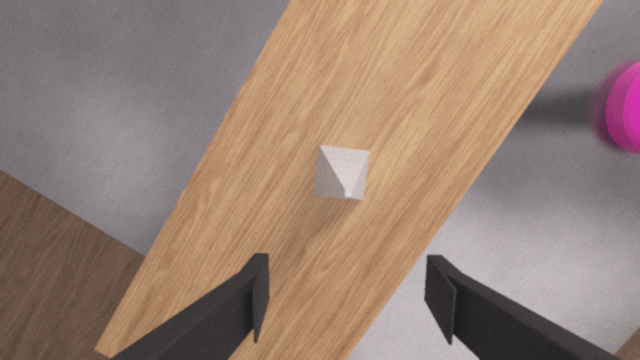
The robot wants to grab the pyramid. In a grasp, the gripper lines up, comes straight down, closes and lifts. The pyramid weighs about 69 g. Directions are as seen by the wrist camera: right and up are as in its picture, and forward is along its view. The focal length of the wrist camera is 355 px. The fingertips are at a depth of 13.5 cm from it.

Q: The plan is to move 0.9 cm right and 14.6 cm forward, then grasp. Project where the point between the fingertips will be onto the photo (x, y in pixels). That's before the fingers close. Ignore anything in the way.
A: (344, 226)

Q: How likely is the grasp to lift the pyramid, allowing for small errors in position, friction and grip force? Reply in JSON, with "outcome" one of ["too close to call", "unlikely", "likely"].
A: {"outcome": "unlikely"}

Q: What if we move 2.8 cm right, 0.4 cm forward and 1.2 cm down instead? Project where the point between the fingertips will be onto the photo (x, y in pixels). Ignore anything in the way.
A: (417, 305)

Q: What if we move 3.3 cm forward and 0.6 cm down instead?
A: (341, 270)

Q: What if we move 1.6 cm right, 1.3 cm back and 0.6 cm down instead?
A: (398, 305)

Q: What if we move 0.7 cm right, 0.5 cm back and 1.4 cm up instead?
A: (366, 243)

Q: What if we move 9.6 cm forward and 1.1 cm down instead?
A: (335, 253)

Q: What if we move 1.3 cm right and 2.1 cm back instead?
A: (393, 295)

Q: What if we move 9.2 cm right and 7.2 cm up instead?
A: (589, 87)
